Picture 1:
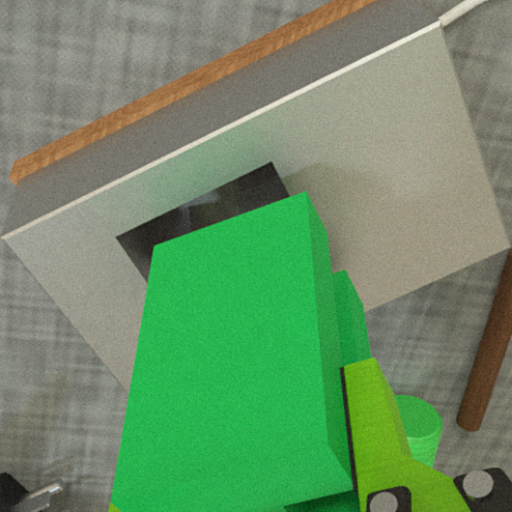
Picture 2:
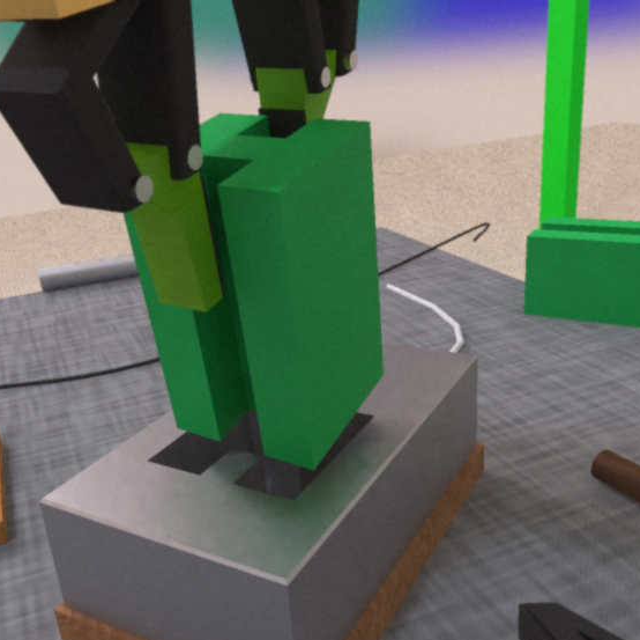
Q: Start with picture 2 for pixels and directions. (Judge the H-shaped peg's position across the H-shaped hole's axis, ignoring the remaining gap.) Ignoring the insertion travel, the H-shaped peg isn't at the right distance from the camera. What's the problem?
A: It's too far from the camera.

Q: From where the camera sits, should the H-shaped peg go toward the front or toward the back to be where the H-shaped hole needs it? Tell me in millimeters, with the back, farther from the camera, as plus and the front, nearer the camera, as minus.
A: -4 mm

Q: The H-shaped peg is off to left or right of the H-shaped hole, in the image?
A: Right

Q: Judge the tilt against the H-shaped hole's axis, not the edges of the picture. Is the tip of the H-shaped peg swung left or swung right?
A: It's swung right.

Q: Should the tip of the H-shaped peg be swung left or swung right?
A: It should be swung left.

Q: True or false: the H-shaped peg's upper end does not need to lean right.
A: false

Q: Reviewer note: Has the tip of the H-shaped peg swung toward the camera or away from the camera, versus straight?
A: The tip has swung 11.0° away from the camera.

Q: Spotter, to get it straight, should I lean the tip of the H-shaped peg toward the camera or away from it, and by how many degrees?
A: Toward the camera, 11.0°

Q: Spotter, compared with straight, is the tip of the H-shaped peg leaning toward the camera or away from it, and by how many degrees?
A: Away from the camera, 11.0°
